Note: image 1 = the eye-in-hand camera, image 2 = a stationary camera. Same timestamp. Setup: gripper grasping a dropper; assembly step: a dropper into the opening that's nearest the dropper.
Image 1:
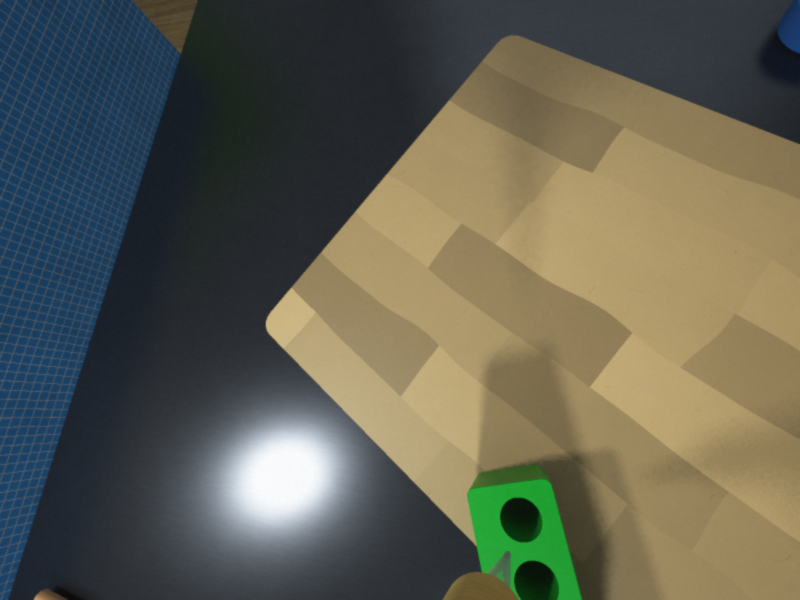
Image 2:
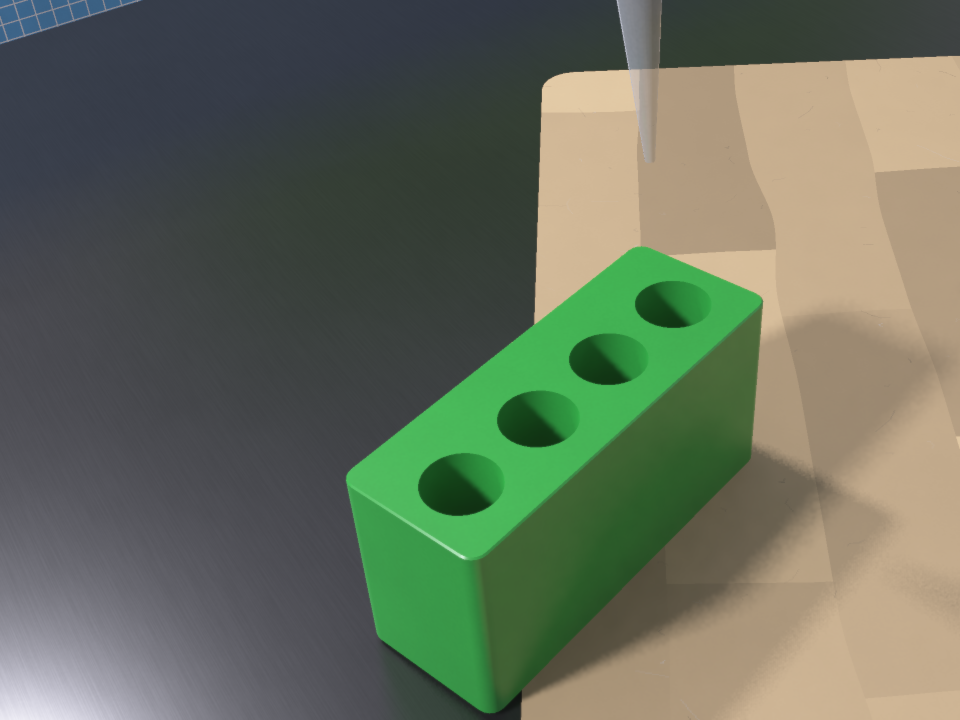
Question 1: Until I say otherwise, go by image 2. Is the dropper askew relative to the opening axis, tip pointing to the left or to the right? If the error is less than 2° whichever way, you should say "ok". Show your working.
Tip at (650, 160)
30 mm back along its center line: (641, 37)
If it were straight, that would be at (651, 41)
The difference has a component of 9.3 px to the left
At about 4.67 px/mm, that's 9.3 / 4.67 = 2.0 mm
Its tail end leans asin(2.0 / 30) = 4° that way, so its tip points to the right
Final answer: Right

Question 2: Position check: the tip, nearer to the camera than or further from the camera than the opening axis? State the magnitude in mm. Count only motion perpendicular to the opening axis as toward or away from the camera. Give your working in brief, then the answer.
Image 2: tip at (650, 160), opening at (673, 303)
Image 1: tip at (507, 554), opening at (520, 519)
Let g be the gap along the axis, d the offset away from image 2's camera, and s the offset to the right in image 2
s ≈ -6.0 mm
In image 2 it looks 32.8 mm out along the axis: 0.78 g + 0.62 d + 0.01 s = 32.8
In image 1 it looks 11.6 mm out along the axis: 0.22 g - 0.69 d - 0.69 s = 11.6
Solving: g = 40.5 mm, d = 2.1 mm
Final answer: Further, 2.1 mm

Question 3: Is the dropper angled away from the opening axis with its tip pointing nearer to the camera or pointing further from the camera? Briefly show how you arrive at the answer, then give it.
If it were straight, the dropper would be seen about 58° from end-on
It's seen about 62° from end-on
Its tail end leans 62 - 58 = 4° further from the camera, so its tip points nearer to the camera
Final answer: Nearer

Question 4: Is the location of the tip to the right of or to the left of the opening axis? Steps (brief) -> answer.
Tip at (650, 160), opening at (673, 303)
Gap along the axis ≈ 40.2 mm
Pushed straight in, it lands at (649, 298)
Its miss has a component of 24.2 px to the left
Scale that way ≈ 4.07 px/mm
Offset = 24.2 / 4.07 = 5.9 mm
Final answer: Left

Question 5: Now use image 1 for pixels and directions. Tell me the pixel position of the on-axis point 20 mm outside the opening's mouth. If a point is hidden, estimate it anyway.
(521, 531)

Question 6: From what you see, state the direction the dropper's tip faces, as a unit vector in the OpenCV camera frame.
[0.36, 0.26, 0.89]

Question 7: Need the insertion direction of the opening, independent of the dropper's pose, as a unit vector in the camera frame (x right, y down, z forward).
[0.27, 0.27, 0.93]

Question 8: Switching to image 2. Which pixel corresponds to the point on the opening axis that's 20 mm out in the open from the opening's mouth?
(674, 237)

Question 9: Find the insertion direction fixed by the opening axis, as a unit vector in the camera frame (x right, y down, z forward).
[0.08, 0.76, 0.65]

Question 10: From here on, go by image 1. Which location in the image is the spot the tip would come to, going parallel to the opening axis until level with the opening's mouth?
(508, 525)

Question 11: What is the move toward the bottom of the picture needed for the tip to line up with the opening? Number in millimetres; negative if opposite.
-2.7

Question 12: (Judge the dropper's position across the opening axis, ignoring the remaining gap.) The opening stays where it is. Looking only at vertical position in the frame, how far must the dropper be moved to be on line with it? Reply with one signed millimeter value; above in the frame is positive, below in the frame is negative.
+2.7 mm
